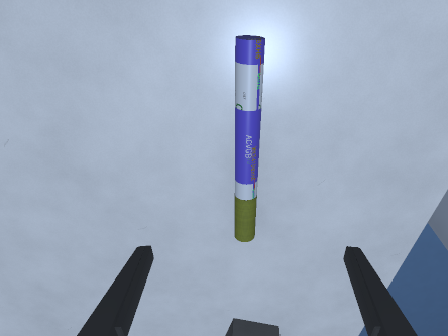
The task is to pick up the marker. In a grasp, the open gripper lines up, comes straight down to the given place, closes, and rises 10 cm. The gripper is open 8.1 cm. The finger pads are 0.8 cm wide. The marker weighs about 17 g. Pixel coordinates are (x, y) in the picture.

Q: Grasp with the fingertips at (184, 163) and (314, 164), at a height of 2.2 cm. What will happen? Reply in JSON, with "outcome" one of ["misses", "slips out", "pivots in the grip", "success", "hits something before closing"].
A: {"outcome": "misses"}
